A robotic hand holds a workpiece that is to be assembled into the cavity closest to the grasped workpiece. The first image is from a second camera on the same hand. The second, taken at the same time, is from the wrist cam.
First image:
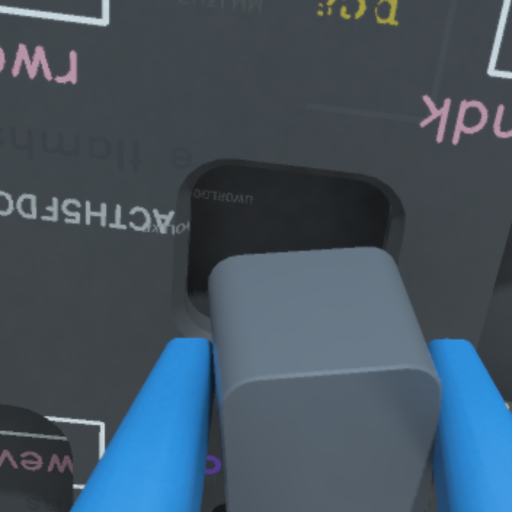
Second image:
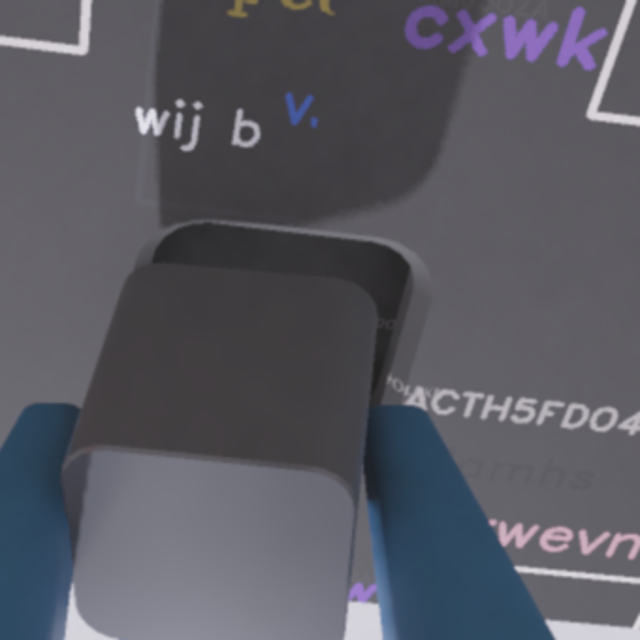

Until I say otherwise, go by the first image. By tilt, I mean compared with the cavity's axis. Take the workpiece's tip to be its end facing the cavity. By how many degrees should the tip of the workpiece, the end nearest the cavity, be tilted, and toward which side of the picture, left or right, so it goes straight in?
7.5° to the right

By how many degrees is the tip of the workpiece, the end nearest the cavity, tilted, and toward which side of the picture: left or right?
7.5° to the left

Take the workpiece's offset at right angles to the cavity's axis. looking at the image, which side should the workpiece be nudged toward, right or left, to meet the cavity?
left

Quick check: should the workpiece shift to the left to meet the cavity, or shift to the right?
It should shift to the left.

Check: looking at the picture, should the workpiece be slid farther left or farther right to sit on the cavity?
Farther left

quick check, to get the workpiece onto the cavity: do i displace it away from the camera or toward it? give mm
toward the camera, 5 mm

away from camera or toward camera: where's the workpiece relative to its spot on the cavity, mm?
away from camera, 5 mm

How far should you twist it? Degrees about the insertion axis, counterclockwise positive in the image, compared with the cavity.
-7.3

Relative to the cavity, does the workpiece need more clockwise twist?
Yes.
